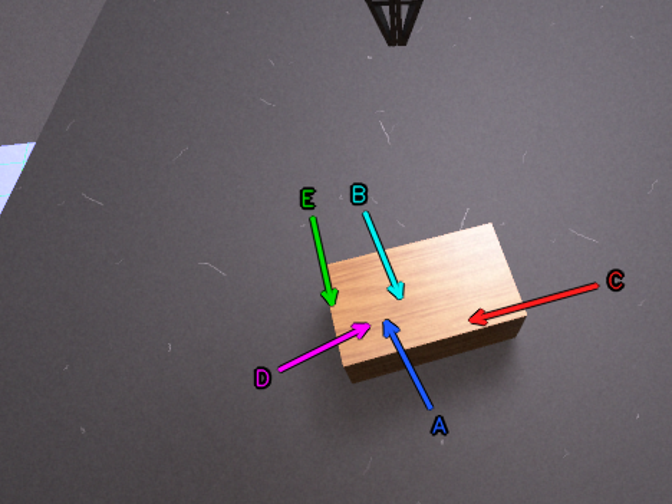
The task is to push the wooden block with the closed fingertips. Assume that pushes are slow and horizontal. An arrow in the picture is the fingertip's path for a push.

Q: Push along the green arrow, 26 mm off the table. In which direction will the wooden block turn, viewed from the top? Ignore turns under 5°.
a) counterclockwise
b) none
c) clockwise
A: a
